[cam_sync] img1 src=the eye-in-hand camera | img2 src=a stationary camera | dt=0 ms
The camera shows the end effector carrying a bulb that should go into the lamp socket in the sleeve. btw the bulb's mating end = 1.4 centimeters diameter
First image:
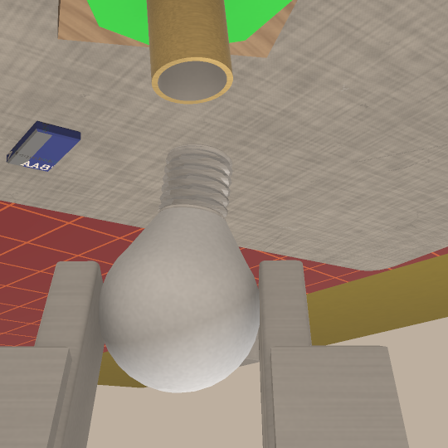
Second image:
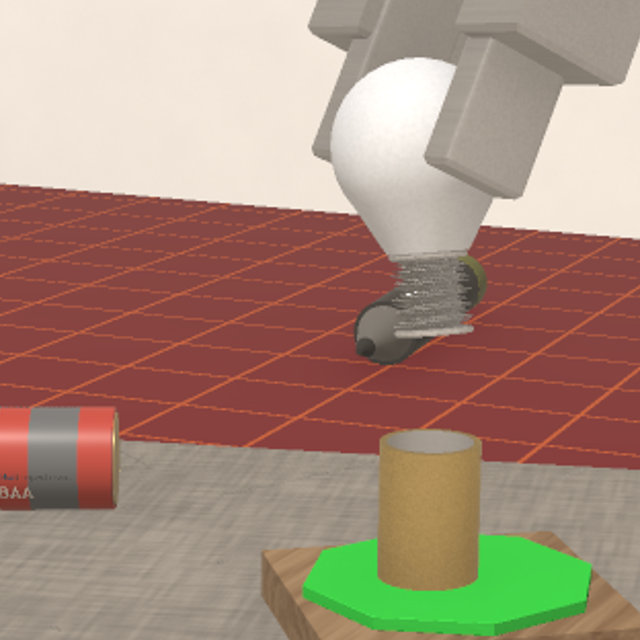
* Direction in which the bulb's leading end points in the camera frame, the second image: [0.07, 0.99, 0.07]

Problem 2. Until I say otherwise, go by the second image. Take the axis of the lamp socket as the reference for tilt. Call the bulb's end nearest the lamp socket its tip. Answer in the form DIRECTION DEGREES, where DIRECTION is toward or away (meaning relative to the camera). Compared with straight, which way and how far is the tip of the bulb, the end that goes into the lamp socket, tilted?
toward 10

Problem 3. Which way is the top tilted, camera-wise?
Away from the camera.
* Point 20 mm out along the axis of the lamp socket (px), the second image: (433, 327)
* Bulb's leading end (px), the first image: (200, 158)
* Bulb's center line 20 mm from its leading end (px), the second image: (425, 216)
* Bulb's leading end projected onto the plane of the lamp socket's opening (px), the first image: (193, 81)
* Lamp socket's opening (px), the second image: (430, 441)
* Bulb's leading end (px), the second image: (434, 334)
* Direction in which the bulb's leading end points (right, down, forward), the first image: [0.10, -0.92, 0.39]
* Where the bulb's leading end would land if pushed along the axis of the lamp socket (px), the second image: (432, 441)

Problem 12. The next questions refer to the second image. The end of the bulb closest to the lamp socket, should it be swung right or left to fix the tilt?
It should be swung left.

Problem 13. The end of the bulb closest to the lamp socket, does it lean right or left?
It leans right.
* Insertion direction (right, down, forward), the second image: [-0.04, 0.97, 0.23]
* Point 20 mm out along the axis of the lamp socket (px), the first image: (199, 164)
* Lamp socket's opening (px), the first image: (192, 81)
